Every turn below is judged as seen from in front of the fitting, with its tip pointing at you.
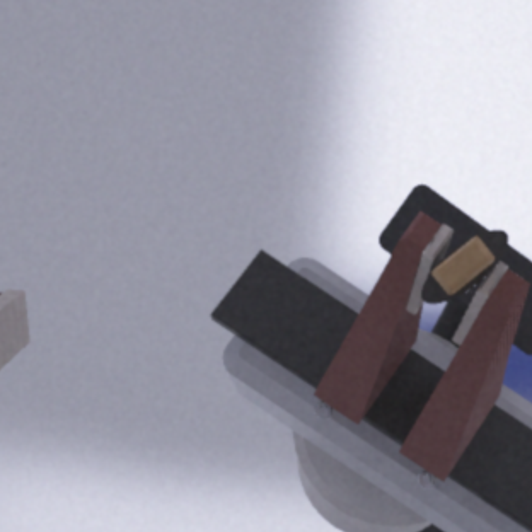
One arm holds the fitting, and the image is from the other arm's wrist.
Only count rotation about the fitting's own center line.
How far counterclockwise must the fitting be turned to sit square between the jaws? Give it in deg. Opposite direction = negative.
17.8

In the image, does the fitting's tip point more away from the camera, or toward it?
Toward
